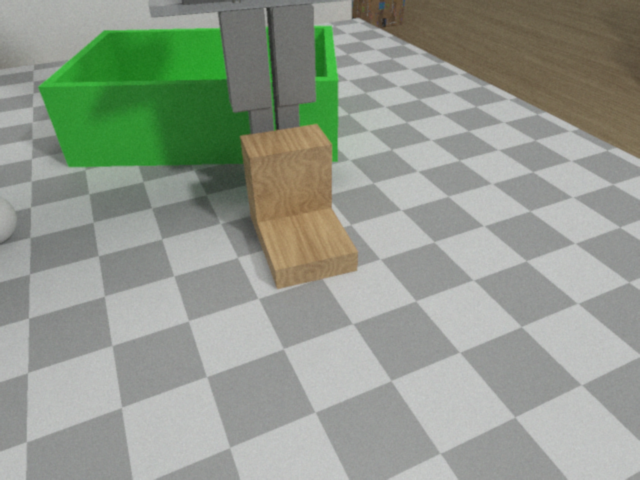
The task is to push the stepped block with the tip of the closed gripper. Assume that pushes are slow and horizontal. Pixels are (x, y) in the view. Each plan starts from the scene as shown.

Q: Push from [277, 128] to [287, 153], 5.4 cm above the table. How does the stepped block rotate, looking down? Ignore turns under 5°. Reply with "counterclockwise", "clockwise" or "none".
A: none

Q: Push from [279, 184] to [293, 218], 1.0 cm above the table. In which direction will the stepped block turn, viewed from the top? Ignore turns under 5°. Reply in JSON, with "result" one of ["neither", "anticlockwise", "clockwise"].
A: {"result": "neither"}

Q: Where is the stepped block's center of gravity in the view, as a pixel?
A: [293, 200]

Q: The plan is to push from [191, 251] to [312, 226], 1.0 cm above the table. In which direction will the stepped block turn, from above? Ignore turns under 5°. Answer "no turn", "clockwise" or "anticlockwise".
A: anticlockwise

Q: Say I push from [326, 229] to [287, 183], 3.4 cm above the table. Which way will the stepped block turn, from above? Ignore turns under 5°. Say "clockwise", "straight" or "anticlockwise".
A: straight

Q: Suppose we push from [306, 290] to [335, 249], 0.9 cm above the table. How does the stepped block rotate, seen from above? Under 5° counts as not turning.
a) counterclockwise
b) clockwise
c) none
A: a
